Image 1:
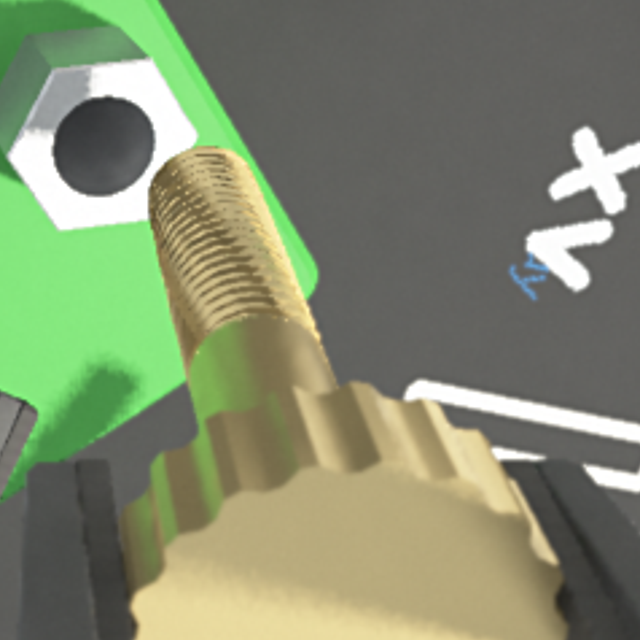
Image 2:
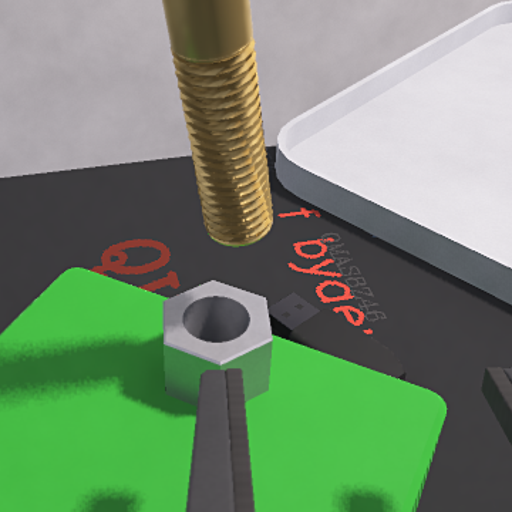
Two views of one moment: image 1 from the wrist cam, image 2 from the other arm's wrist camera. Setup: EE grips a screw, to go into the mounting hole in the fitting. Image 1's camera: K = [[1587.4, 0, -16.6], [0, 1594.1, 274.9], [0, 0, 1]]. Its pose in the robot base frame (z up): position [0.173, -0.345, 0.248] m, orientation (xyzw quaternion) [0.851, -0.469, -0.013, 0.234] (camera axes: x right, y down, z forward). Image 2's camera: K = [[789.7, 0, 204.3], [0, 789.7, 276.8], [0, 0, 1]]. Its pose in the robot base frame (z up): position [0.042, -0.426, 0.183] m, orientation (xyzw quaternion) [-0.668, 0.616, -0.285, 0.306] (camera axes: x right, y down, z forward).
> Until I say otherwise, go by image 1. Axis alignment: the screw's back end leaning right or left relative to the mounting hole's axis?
left
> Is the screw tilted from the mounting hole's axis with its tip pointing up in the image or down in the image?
up
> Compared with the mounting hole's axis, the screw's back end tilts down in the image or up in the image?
down
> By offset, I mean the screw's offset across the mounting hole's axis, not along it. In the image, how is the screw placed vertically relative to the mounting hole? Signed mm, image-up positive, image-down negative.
+1.2 mm
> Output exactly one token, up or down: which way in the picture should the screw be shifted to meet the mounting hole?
down
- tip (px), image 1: [200, 195]
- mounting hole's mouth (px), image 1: [104, 147]
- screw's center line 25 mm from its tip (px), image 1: [237, 310]
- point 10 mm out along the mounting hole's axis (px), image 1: [128, 178]
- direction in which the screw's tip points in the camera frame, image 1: [-0.01, -0.46, 0.89]
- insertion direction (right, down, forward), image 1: [-0.20, -0.41, 0.89]
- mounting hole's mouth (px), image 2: [216, 318]
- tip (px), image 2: [239, 223]
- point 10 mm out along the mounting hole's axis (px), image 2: [217, 277]
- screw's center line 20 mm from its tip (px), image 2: [225, 131]
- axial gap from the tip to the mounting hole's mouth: 19.2 mm
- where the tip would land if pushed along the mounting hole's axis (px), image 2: [236, 305]
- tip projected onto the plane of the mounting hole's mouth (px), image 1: [147, 134]
